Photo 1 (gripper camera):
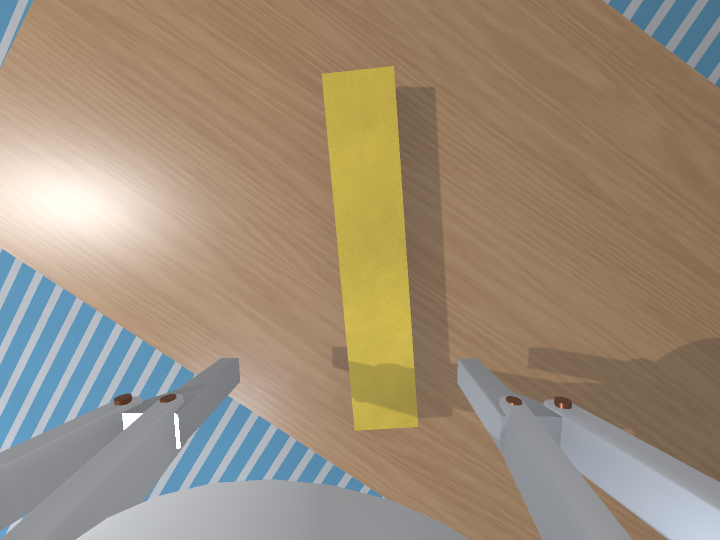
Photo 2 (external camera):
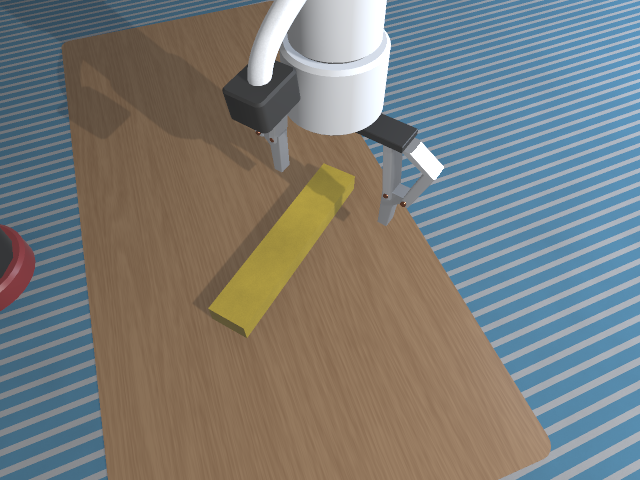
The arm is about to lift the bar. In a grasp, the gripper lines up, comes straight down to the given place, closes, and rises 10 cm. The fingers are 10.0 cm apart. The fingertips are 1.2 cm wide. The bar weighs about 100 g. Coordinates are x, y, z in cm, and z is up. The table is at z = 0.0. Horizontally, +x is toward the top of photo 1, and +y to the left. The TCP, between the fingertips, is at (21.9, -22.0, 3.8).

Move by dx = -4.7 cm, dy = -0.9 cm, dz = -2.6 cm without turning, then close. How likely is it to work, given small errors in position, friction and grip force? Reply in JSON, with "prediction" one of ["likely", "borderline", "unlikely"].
{"prediction": "borderline"}

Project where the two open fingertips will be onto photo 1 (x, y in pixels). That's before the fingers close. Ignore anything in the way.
(279, 429) and (456, 431)

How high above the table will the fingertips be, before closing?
1.2 cm

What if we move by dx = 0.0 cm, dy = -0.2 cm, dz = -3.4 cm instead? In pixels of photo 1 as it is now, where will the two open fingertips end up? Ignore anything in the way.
(269, 344) and (443, 344)

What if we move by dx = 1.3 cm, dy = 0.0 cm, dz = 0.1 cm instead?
(236, 344) and (459, 344)

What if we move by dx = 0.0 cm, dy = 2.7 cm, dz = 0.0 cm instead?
(182, 369) and (398, 370)

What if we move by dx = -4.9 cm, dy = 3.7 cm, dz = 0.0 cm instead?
(169, 465) and (375, 468)
